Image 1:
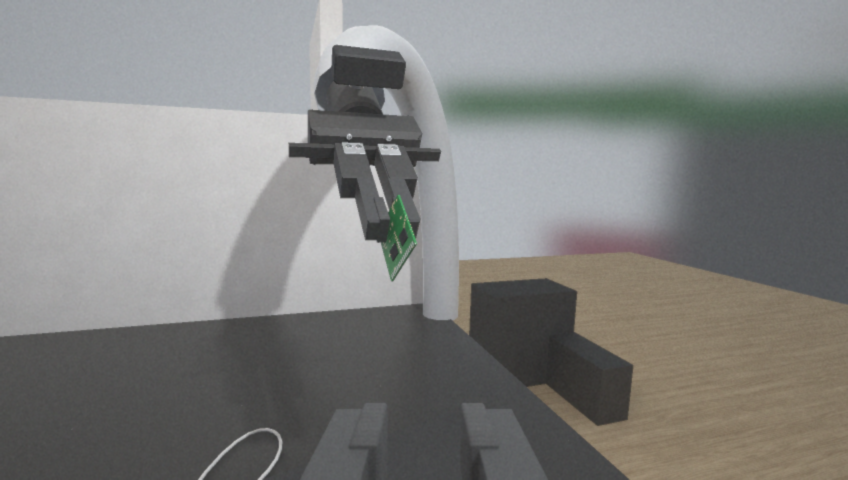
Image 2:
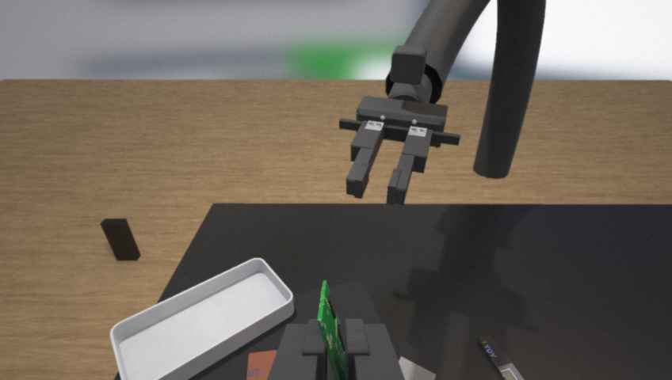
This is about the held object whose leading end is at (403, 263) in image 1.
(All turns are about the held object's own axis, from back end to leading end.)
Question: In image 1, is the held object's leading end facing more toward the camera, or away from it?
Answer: toward
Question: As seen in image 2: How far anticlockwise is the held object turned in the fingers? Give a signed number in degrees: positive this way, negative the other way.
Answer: 17
